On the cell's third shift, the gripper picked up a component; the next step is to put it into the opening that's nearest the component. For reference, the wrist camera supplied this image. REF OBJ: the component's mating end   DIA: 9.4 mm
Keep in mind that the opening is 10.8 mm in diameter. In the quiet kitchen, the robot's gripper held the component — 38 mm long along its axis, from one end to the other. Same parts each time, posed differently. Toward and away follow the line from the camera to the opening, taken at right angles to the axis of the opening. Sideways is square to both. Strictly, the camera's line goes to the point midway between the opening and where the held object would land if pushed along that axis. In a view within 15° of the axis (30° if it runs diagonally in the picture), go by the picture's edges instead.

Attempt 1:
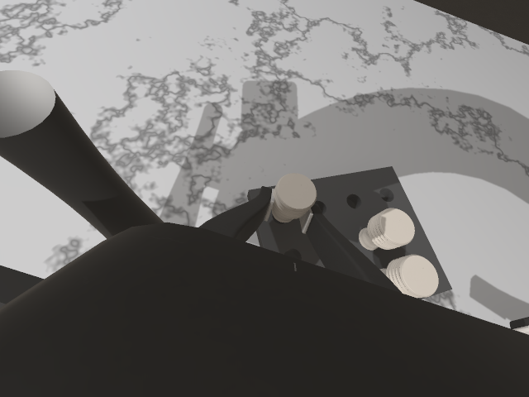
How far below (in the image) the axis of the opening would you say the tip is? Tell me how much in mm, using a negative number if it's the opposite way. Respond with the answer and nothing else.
0.0

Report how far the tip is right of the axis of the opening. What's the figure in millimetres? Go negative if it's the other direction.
0.0
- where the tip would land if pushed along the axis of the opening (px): (280, 215)
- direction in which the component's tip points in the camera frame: [-0.16, 0.39, 0.90]

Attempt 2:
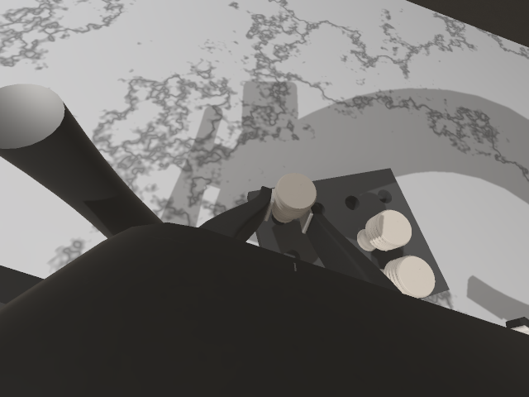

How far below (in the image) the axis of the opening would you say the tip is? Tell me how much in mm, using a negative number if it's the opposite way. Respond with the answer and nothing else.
0.0

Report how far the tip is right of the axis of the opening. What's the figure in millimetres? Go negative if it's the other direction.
0.1
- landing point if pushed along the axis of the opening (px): (280, 217)
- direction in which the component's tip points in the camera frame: [-0.16, 0.40, 0.90]

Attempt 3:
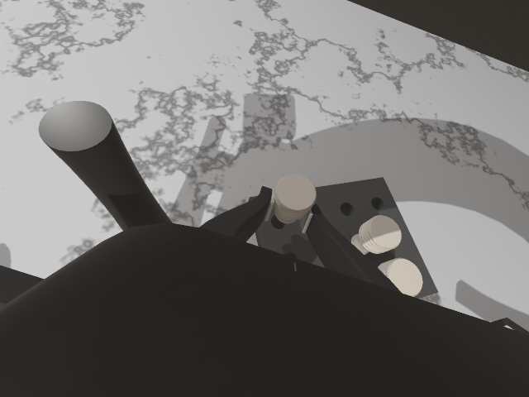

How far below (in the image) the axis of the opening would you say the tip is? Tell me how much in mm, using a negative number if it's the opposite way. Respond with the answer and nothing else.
1.6

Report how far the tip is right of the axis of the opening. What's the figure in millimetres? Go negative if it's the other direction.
0.7
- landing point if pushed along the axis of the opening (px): (279, 223)
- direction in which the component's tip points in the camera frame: [-0.08, 0.39, 0.91]

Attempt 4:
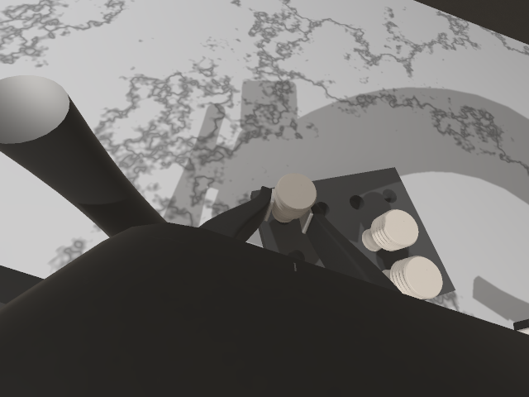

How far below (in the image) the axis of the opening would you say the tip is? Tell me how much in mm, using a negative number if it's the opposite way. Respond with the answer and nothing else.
-0.6

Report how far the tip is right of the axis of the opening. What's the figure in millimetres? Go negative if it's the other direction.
-2.1
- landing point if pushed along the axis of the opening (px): (280, 215)
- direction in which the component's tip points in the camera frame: [-0.16, 0.39, 0.90]

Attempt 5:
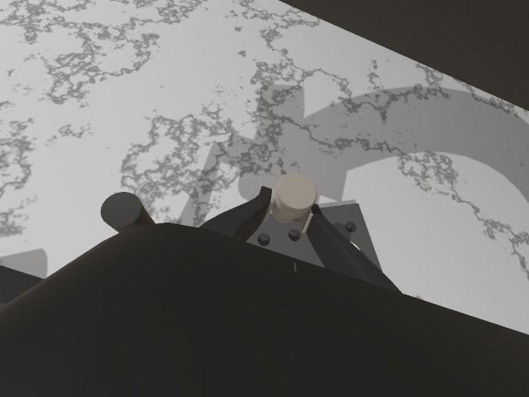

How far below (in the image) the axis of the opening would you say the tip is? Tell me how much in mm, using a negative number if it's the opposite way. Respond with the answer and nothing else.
-1.4

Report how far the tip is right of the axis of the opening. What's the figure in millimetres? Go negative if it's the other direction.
1.0
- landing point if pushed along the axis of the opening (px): (265, 237)
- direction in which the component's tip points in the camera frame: [-0.16, 0.39, 0.90]

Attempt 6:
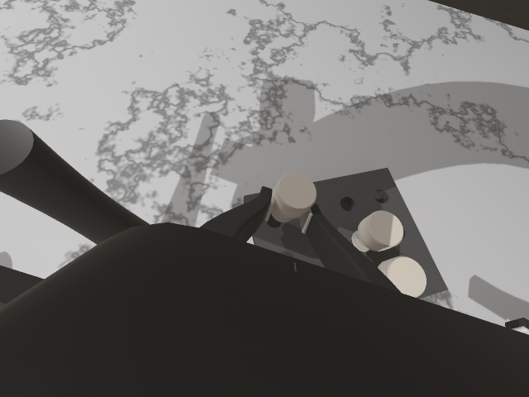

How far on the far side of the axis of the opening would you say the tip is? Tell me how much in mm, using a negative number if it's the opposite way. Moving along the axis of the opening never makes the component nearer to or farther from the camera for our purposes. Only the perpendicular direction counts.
1.2

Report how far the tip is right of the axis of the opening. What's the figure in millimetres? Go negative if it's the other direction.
1.6
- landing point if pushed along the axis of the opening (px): (277, 219)
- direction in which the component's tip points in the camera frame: [-0.19, 0.39, 0.90]

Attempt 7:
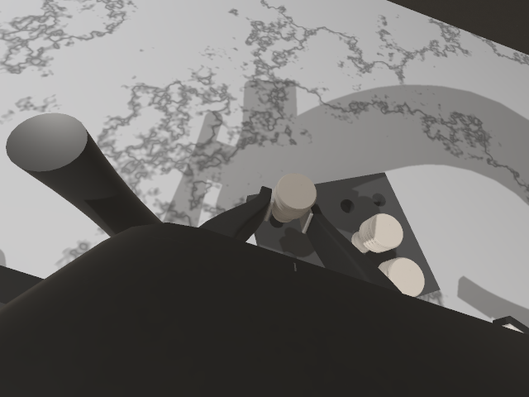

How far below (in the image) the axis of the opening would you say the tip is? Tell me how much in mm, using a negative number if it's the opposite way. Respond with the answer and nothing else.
0.4

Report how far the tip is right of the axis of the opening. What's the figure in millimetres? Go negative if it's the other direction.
-0.2
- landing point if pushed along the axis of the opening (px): (277, 220)
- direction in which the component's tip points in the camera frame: [-0.16, 0.39, 0.90]

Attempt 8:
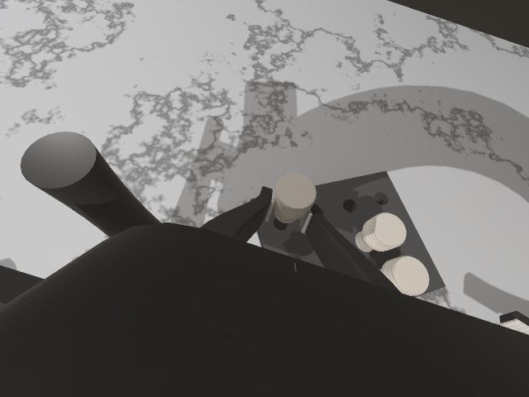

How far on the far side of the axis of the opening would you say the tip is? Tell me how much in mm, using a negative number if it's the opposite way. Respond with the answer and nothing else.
-0.5

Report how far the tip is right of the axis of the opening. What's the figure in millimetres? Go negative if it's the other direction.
-0.2
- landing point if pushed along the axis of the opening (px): (280, 222)
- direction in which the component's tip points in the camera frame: [-0.10, 0.41, 0.91]
